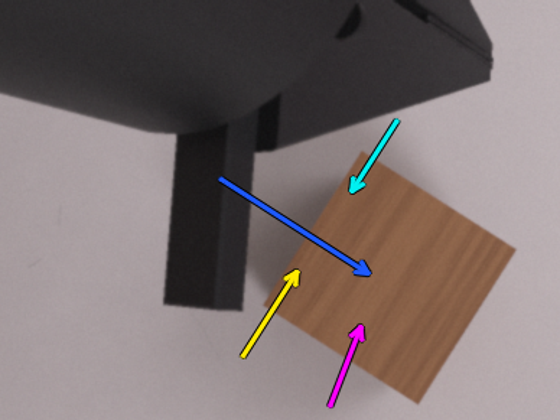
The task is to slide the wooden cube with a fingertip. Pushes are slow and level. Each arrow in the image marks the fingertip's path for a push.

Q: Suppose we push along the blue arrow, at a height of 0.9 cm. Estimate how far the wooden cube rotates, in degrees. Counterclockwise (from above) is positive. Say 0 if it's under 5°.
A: 0

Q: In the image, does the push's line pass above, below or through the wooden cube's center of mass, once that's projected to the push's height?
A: Through it

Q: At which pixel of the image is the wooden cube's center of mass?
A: [381, 277]

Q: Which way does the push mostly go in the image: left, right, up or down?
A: right
